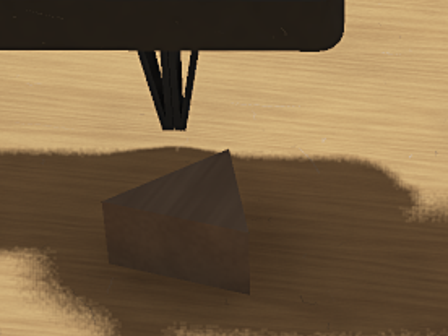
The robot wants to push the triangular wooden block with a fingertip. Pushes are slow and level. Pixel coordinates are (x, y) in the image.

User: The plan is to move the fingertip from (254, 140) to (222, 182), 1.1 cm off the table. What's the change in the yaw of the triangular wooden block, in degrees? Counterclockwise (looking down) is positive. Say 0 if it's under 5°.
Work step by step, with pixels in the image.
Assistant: In the image, it goes mostly down.
The center of mass is at (195, 223). Projected to the push's height, it's at (195, 218).
The push's line passes through the center of mass.
Pushing down, through the center of mass, slides it with almost no turn.
Answer: 0
